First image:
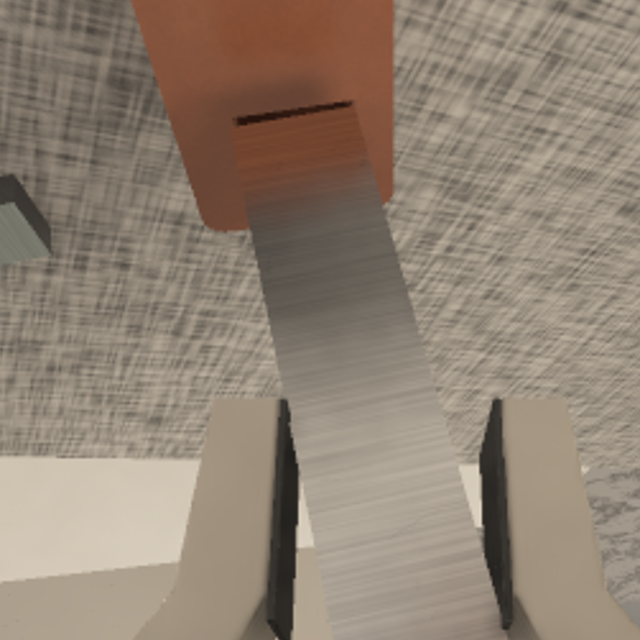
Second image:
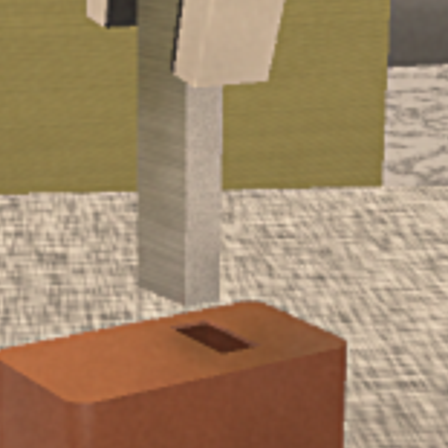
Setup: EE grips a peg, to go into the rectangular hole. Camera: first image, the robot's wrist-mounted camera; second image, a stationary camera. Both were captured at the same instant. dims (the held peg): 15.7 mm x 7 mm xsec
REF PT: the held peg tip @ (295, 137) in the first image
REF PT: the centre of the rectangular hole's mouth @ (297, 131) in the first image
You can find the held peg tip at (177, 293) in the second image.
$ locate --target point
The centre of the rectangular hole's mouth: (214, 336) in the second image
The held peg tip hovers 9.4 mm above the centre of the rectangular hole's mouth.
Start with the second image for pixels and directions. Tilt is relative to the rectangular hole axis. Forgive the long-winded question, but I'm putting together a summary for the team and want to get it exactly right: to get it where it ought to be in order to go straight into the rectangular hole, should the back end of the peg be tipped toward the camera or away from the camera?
Toward

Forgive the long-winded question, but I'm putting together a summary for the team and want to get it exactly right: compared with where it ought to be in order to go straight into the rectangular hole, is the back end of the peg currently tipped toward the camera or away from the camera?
Away

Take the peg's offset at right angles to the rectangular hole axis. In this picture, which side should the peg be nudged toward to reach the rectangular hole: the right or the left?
It should be nudged toward the right.

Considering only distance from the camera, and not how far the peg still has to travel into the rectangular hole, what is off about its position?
It is too close to the camera

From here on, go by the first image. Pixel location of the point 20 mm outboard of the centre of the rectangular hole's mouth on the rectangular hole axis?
(319, 243)

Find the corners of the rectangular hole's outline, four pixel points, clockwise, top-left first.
(236, 120), (352, 103), (354, 142), (245, 159)

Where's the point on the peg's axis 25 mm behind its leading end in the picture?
(335, 300)

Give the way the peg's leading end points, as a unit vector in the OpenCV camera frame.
[-0.23, -0.89, 0.40]

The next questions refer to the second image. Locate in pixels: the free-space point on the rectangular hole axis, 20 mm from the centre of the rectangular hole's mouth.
(215, 226)

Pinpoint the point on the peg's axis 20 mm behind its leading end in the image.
(178, 178)

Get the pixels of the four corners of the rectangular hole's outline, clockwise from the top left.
(172, 327), (206, 320), (257, 345), (222, 352)

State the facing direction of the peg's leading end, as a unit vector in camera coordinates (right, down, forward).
[-0.02, 0.97, 0.25]

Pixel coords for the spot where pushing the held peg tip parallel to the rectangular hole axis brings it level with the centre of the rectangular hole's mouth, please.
(177, 345)

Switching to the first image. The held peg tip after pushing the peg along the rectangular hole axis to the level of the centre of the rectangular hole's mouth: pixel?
(285, 85)

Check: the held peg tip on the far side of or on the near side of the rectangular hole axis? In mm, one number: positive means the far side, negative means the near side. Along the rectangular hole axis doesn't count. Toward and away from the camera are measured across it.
-8

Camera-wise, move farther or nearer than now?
Farther
